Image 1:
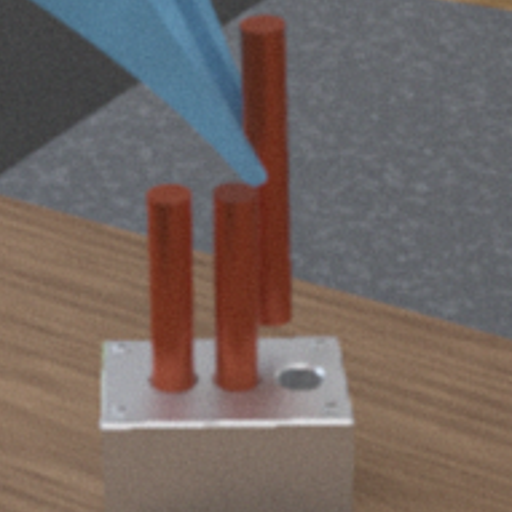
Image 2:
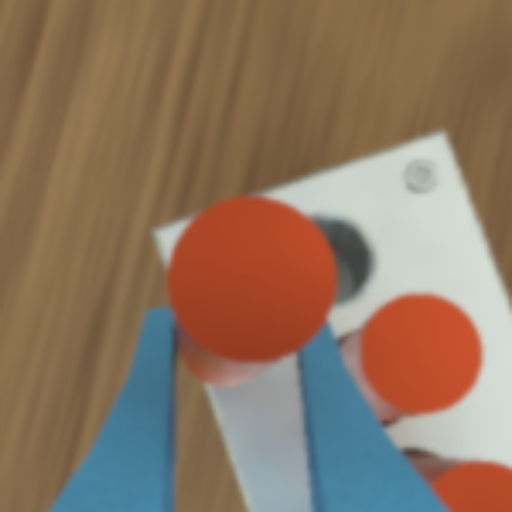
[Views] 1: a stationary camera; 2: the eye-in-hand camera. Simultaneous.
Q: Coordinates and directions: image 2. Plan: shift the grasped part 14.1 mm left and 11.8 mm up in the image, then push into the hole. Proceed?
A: No. That move goes the wrong way. Move the grasped part 14.1 mm right and 11.8 mm up in the image. Then guide it straight in.
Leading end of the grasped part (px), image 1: (271, 315)
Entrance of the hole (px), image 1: (300, 377)
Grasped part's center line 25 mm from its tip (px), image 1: (269, 237)
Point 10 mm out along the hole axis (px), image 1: (300, 345)
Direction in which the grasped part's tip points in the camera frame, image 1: [0.08, 0.89, 0.44]
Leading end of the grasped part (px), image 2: (224, 341)
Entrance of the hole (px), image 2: (326, 261)
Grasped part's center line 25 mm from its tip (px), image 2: (228, 330)
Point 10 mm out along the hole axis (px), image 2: (330, 251)
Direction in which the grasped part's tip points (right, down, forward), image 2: [0.04, 0.13, 0.99]
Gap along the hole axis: 9.4 mm
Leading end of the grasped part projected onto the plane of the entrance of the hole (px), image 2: (224, 346)
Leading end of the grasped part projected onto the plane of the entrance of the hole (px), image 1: (271, 345)
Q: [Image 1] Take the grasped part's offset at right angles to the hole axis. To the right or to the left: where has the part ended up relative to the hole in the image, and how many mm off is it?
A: To the left, 7.9 mm
